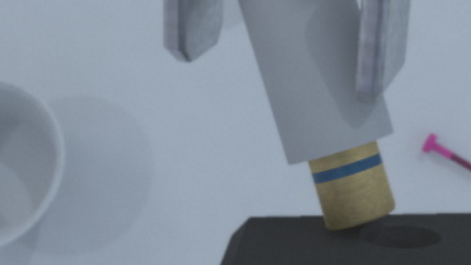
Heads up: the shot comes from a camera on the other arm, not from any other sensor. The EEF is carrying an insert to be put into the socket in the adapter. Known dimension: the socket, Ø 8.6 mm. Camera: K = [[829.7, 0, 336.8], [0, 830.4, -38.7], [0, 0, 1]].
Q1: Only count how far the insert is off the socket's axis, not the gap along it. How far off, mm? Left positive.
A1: 4.5 mm
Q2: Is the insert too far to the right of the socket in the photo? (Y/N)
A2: N
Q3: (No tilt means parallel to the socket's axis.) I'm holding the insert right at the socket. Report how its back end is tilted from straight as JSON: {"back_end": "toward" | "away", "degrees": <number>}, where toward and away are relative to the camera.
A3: {"back_end": "away", "degrees": 8}
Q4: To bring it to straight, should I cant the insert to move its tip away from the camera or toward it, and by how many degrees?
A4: Tip away from the camera, 8°
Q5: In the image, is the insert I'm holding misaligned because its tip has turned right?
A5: Yes
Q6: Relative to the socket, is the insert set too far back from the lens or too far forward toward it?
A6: Too far back from the lens, 1.1 mm.
